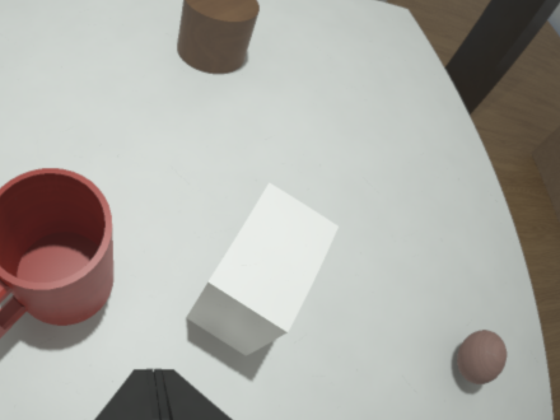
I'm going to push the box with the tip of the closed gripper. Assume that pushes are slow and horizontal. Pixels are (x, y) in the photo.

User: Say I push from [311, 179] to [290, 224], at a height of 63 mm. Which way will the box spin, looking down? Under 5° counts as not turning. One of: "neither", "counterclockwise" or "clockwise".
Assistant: neither
